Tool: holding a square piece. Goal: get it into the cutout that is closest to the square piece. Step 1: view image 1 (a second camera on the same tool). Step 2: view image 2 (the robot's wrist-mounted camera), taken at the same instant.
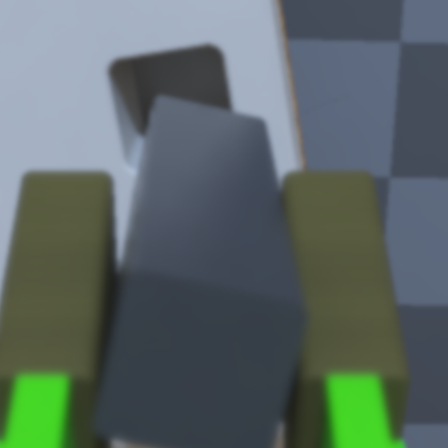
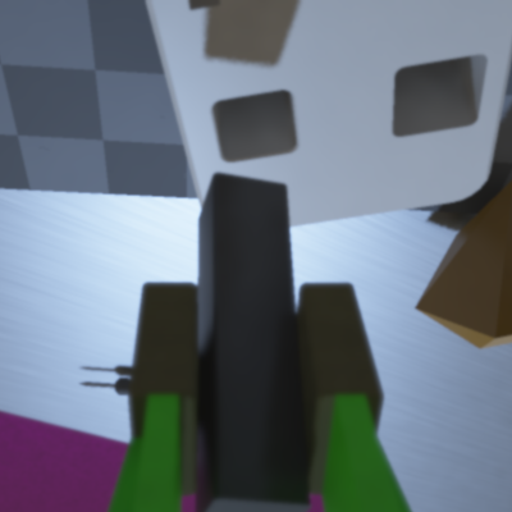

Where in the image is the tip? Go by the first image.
[198, 161]

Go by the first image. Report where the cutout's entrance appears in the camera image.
[173, 110]

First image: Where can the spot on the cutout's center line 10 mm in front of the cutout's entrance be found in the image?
[167, 128]

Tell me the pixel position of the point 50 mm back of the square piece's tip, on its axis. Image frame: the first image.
[199, 307]

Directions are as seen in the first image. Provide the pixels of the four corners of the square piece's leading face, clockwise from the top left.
[154, 93], [268, 119], [241, 228], [130, 203]

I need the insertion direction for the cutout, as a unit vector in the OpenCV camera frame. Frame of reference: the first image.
[0.06, -0.31, 0.95]

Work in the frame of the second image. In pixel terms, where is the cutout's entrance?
[256, 127]

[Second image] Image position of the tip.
[241, 203]

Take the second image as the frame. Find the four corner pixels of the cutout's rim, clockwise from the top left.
[210, 103], [292, 89], [298, 150], [223, 162]

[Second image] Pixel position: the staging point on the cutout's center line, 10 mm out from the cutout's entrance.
[260, 160]

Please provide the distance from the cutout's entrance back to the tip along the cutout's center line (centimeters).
2.27 cm

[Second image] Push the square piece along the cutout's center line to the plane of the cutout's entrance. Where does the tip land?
[232, 125]

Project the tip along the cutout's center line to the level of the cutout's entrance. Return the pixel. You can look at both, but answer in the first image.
[208, 116]

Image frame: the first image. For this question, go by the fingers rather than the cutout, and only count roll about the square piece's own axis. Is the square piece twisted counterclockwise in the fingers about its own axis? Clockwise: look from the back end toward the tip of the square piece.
No

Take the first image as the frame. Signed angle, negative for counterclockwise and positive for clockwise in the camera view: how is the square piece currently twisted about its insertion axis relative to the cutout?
22.7°

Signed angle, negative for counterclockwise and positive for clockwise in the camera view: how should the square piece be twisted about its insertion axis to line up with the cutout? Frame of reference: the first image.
-22.7°

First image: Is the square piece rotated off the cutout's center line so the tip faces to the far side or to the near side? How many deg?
Far side, 2.4 degrees

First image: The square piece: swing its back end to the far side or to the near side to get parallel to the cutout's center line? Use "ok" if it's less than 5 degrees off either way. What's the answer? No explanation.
ok

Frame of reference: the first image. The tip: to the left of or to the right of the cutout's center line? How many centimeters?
Right, 0.52 cm

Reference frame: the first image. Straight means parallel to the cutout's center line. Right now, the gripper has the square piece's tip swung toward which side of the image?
Left

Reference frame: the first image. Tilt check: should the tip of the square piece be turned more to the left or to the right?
right

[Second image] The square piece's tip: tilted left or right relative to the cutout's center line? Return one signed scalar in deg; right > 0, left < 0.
3.7

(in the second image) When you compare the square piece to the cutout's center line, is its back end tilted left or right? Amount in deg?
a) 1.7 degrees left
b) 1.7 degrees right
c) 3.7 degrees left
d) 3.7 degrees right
c
